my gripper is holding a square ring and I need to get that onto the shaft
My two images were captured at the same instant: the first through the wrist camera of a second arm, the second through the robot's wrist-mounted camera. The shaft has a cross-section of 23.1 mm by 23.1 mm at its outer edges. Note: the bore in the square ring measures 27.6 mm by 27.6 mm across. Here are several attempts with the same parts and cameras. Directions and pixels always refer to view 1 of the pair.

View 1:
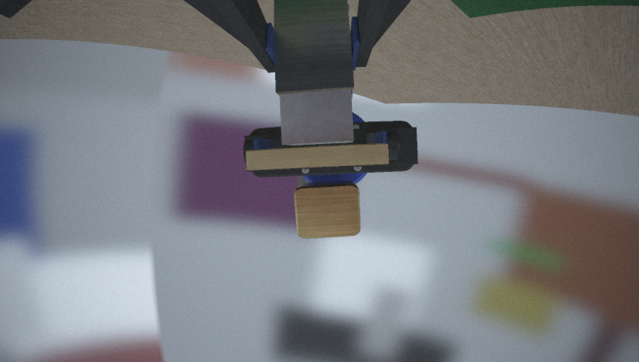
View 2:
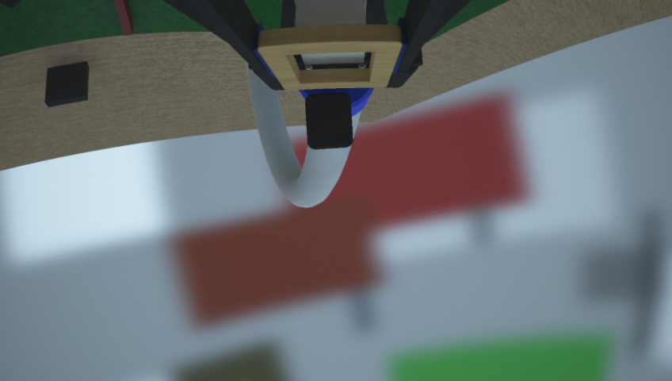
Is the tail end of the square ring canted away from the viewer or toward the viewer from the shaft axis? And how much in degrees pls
0°

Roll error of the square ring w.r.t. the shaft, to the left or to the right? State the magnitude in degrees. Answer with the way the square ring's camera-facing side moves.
0°

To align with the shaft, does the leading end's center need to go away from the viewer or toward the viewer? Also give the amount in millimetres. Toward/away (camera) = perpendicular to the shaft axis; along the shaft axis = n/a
0.0 mm
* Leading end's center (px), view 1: (320,146)
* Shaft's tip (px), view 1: (320,143)
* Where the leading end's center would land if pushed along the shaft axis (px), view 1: (320,143)
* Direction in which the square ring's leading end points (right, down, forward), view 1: [-0.05, -0.99, -0.10]

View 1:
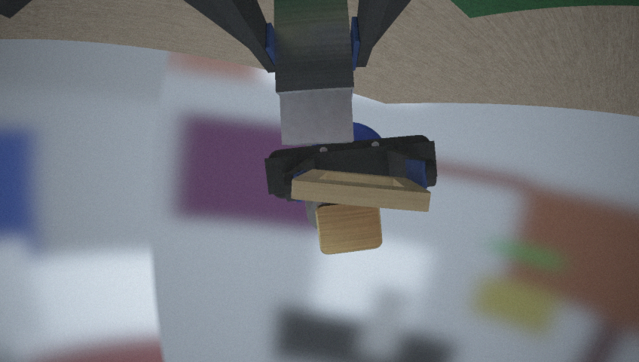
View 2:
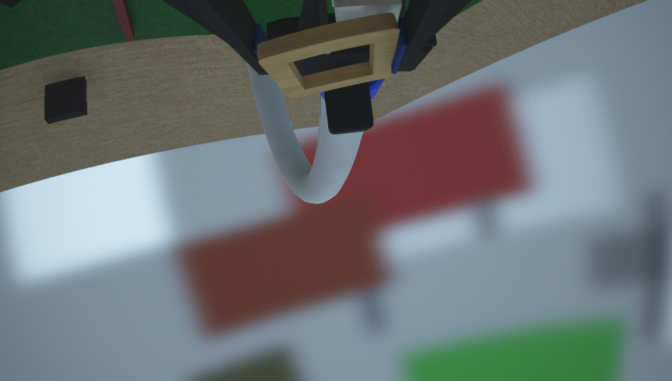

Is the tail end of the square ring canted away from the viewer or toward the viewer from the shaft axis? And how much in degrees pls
0°

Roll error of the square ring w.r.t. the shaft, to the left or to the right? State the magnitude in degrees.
Left, 2°

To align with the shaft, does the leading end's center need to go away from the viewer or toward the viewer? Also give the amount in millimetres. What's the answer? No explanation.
Toward, 1.3 mm
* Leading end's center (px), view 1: (361,178)
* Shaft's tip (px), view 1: (320,143)
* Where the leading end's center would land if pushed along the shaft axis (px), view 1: (359,141)
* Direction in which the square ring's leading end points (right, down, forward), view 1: [0.08, -0.99, -0.11]

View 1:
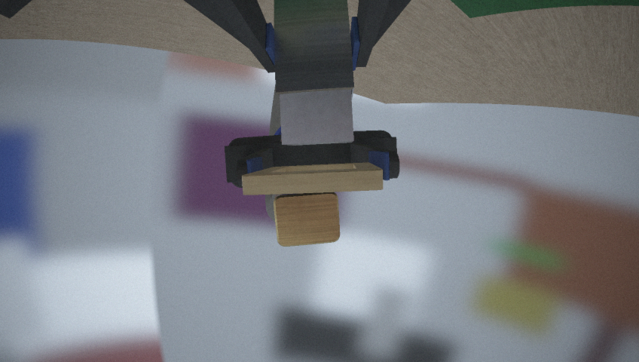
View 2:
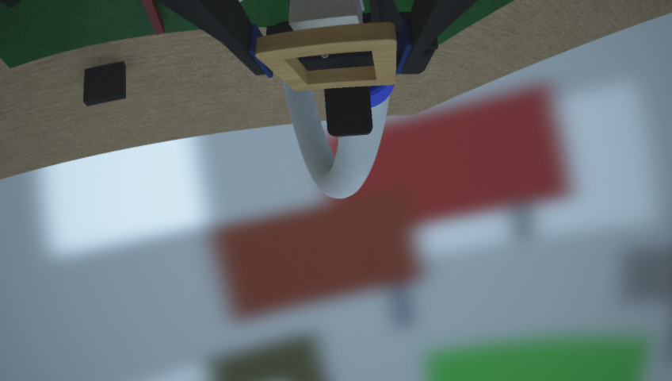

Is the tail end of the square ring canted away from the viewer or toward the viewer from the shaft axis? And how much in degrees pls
0°

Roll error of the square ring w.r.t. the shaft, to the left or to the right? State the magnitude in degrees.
0°

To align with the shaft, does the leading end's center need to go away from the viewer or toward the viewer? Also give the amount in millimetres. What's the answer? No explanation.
Toward, 0.2 mm
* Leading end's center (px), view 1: (316,167)
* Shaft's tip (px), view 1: (320,143)
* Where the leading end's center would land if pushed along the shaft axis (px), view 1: (315,143)
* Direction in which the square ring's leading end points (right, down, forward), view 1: [-0.05, -0.99, -0.10]

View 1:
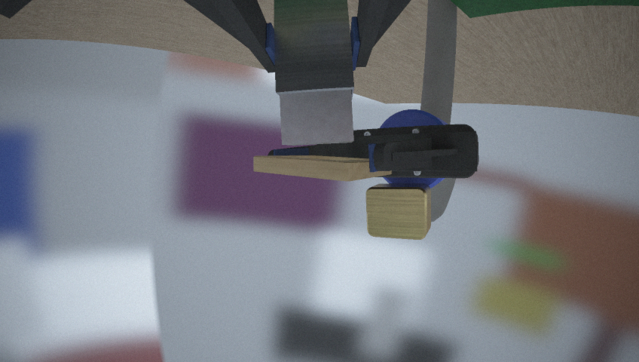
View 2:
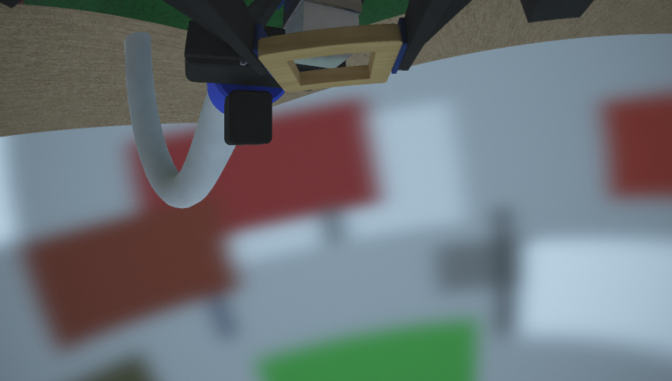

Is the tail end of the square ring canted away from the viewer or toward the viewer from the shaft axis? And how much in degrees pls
0°

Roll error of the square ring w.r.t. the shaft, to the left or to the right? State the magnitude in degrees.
Left, 29°

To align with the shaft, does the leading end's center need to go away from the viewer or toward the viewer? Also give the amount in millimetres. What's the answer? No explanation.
Toward, 13.0 mm
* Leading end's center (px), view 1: (326,157)
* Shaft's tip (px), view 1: (320,143)
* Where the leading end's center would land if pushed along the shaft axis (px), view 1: (325,143)
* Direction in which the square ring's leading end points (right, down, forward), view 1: [0.04, -0.99, -0.11]

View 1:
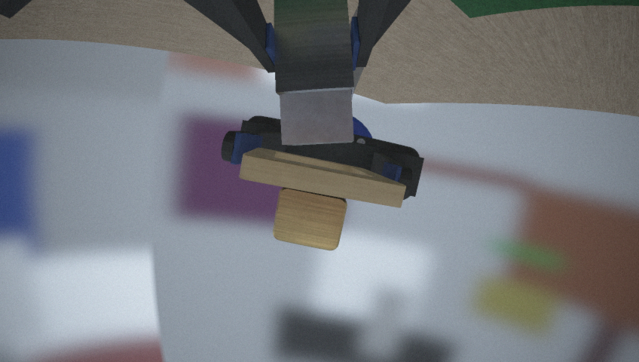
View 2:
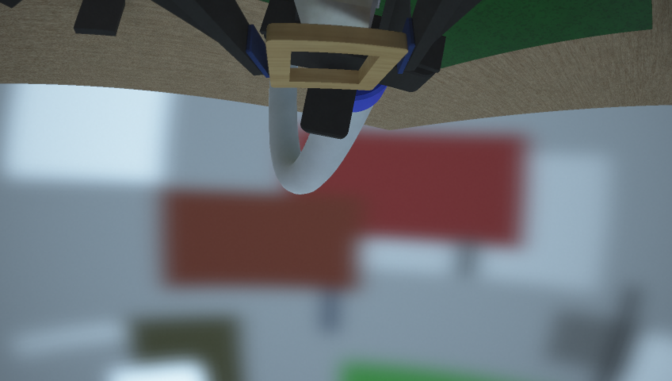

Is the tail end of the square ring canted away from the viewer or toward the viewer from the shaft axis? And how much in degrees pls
Away, 1°

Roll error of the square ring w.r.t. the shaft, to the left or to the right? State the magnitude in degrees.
Right, 12°

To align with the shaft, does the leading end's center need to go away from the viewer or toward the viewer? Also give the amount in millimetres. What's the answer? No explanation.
Away, 13.5 mm
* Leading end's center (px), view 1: (319,162)
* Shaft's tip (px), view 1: (320,143)
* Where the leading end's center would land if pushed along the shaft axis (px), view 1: (318,142)
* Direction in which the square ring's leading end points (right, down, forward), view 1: [0.20, -0.97, -0.12]
